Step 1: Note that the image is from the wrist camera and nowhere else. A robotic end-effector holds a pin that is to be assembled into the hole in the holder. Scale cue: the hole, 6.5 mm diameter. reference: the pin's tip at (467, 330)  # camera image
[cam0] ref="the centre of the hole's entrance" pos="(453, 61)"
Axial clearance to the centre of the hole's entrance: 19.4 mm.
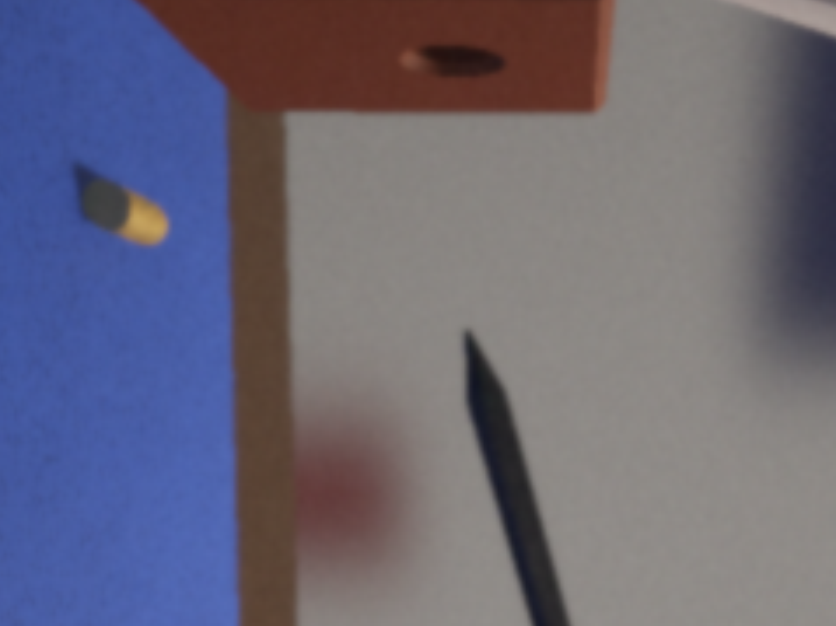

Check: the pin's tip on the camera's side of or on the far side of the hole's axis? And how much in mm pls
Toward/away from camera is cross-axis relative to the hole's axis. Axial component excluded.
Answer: 0 mm
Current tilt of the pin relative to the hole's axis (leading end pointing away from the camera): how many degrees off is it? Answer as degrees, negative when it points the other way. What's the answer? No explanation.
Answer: -13.3
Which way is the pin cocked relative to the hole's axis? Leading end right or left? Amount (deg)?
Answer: Left, 14.0°
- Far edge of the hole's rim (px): (454, 74)
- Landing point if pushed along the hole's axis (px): (454, 63)
